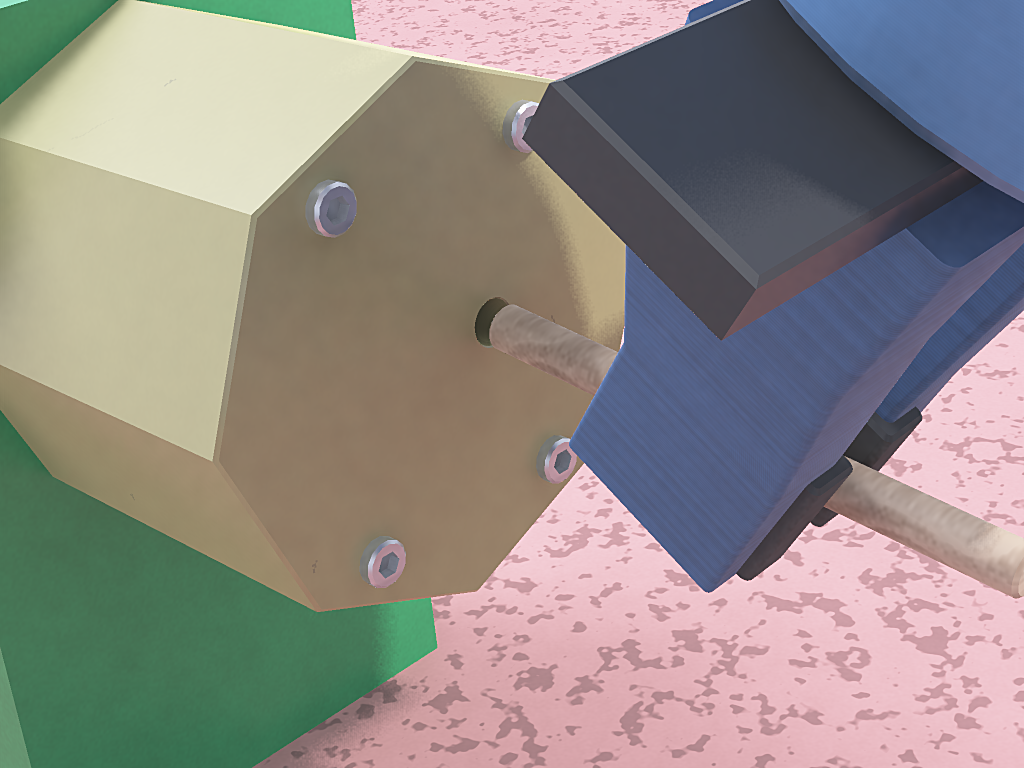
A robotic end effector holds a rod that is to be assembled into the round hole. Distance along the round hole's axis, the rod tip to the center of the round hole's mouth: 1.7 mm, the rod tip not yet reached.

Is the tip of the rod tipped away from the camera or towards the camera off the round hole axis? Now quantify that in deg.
4 degrees towards
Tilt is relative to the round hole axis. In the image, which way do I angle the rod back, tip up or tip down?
Tip down
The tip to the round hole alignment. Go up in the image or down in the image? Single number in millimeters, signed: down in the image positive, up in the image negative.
0
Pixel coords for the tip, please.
x=503, y=325
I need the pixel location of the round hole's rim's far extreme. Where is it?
x=508, y=327
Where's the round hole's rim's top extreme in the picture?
x=500, y=299
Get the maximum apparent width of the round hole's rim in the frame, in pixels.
49
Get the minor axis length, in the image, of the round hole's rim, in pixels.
33
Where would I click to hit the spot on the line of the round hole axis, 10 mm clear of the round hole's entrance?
x=556, y=342
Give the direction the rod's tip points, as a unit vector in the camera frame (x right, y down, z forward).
[-0.72, -0.36, 0.59]
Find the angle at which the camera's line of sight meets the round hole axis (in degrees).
48
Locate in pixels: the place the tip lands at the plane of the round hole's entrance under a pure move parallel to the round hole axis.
x=493, y=322
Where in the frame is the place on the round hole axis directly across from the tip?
x=503, y=325
